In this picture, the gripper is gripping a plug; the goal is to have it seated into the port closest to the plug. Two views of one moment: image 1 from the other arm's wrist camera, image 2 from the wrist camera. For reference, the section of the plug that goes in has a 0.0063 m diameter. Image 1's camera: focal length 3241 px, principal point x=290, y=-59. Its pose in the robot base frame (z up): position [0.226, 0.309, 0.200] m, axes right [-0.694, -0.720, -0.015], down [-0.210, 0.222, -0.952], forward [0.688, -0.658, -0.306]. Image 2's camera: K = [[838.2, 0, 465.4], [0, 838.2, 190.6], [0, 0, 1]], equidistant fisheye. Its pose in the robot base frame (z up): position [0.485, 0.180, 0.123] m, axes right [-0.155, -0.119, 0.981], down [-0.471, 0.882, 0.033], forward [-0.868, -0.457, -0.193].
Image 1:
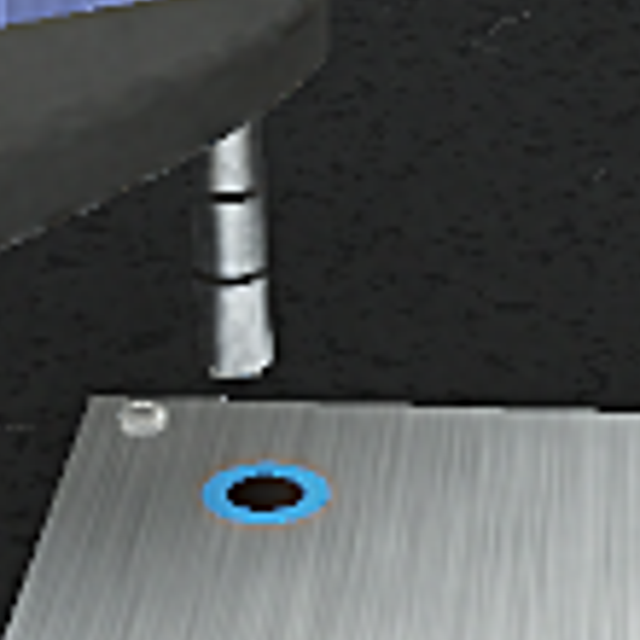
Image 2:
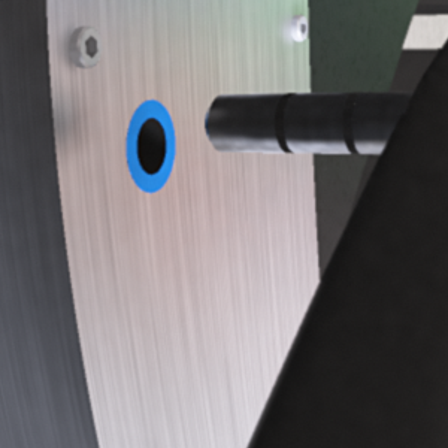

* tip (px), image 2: x=214, y=123

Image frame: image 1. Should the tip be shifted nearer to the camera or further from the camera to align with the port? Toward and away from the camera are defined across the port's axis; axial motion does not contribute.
nearer

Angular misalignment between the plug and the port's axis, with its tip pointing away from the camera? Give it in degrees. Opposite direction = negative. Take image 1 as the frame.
-0.9
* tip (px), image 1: x=237, y=368
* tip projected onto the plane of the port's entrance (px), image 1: x=239, y=475
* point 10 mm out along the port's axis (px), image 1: x=263, y=388
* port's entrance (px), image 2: x=151, y=146
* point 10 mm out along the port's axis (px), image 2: x=224, y=147
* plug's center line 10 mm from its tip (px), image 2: x=296, y=122
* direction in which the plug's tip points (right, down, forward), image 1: [0.04, 0.96, 0.29]
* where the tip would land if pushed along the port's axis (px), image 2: x=137, y=123
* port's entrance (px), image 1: x=265, y=493

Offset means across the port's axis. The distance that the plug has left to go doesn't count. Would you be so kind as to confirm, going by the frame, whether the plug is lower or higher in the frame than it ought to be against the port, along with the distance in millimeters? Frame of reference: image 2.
Higher, 2.7 mm
